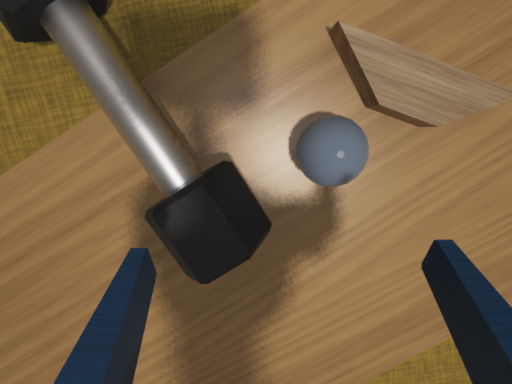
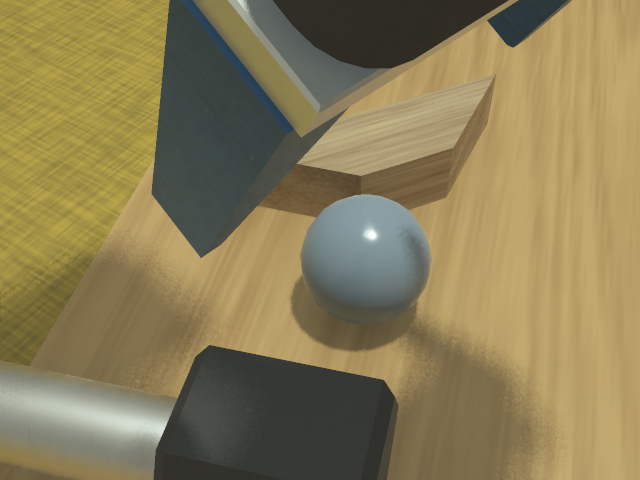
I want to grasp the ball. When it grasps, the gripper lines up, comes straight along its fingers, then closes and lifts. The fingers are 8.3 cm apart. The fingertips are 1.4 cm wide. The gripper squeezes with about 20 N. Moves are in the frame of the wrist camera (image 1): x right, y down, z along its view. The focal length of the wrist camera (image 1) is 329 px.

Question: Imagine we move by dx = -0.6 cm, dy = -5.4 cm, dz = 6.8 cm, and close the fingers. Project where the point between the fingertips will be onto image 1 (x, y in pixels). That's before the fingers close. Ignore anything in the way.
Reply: [265, 123]

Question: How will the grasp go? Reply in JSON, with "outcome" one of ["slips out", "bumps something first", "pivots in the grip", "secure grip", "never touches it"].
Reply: {"outcome": "bumps something first"}
